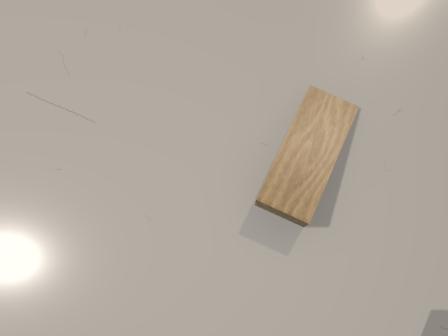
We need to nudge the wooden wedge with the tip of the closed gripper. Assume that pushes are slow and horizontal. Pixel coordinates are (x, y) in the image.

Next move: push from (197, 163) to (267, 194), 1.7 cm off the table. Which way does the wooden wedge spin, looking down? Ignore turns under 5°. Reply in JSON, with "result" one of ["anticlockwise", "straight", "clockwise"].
{"result": "anticlockwise"}
